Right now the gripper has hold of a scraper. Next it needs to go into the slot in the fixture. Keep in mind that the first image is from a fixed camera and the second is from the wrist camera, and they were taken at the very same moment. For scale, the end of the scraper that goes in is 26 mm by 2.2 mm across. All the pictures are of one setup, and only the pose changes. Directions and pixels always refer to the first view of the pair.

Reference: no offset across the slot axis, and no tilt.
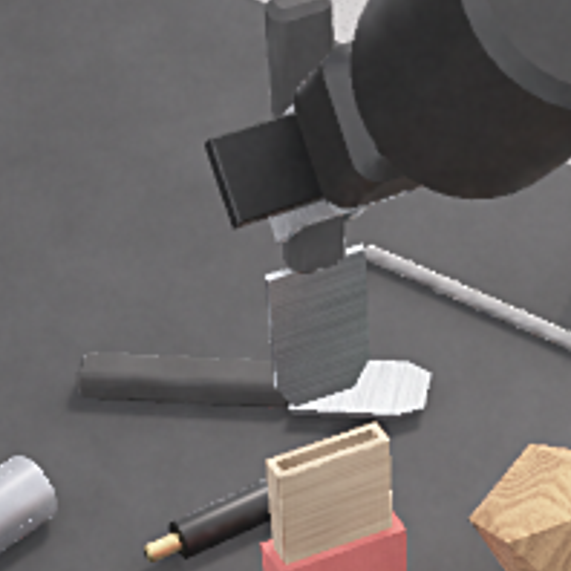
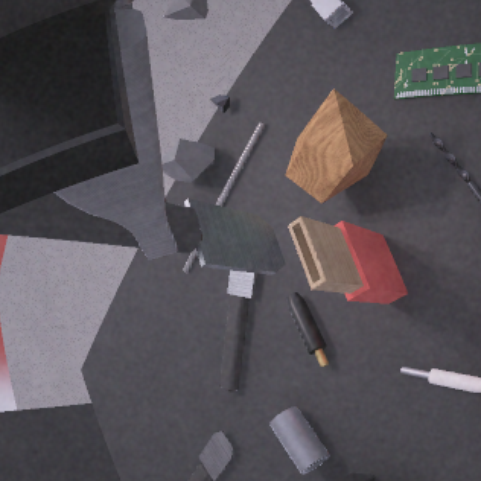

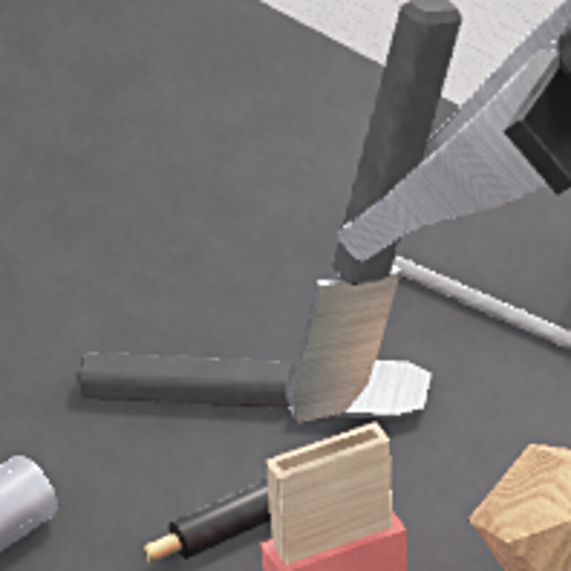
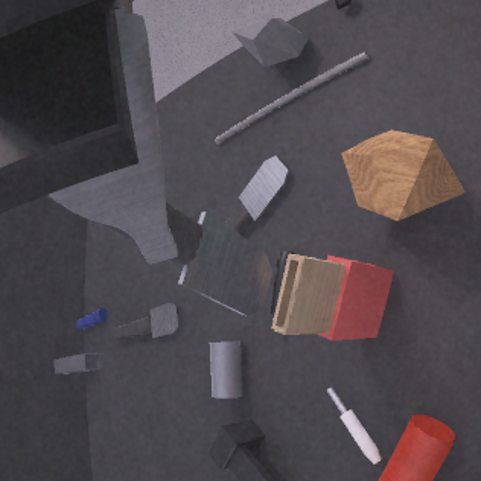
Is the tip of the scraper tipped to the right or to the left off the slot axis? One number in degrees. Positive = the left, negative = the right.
17
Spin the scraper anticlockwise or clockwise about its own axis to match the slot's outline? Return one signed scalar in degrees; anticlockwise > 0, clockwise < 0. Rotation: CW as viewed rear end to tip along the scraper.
-13
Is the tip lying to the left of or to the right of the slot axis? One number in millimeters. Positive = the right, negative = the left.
-1.1
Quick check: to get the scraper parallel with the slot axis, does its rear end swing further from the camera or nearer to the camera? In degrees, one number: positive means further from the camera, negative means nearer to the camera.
-7
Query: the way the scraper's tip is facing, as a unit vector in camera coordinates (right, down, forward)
[-0.19, 0.73, 0.66]
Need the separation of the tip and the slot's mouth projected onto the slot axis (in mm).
8.8 mm

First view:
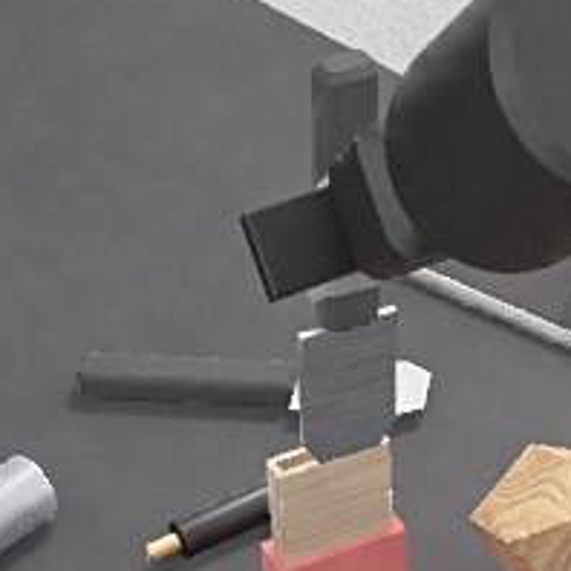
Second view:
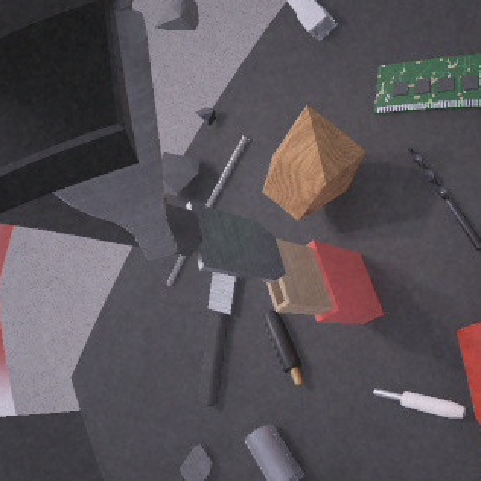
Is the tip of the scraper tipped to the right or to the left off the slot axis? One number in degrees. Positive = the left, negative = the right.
2
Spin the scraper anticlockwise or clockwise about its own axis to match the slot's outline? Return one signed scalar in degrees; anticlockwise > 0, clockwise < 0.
0
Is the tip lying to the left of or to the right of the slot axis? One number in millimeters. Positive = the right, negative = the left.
5.4
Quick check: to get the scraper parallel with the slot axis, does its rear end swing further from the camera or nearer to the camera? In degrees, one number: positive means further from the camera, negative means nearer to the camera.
0
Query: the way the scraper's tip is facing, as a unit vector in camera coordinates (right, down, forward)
[0.06, 0.65, 0.75]
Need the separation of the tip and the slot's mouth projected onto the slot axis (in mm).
7.0 mm
